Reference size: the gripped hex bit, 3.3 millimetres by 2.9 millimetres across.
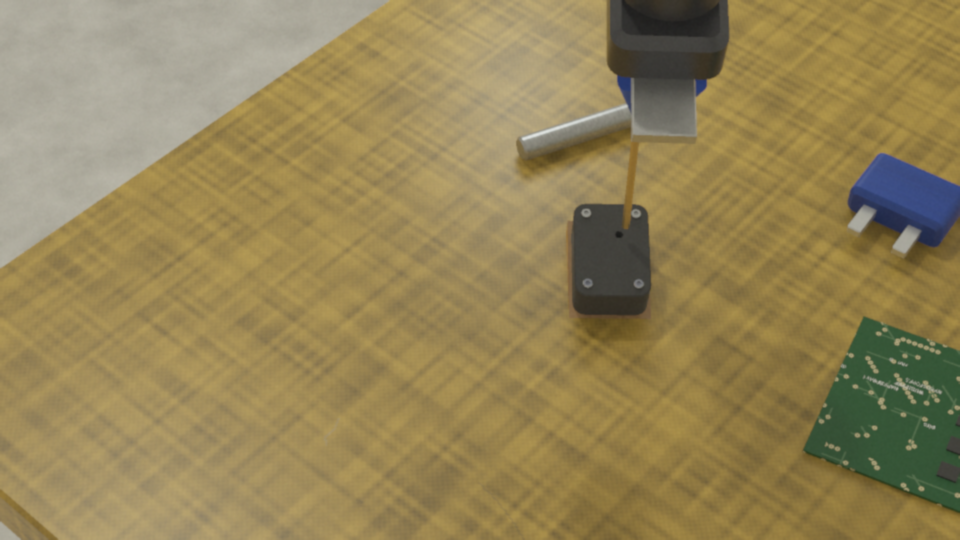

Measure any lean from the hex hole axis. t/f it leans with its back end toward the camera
false

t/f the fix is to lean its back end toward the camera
true

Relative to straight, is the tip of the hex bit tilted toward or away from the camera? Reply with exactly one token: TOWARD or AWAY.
TOWARD

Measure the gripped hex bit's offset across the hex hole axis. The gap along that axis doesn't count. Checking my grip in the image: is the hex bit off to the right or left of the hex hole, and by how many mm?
Right, 2 mm

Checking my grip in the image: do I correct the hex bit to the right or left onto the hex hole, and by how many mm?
Left, 2 mm

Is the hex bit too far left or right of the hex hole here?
right
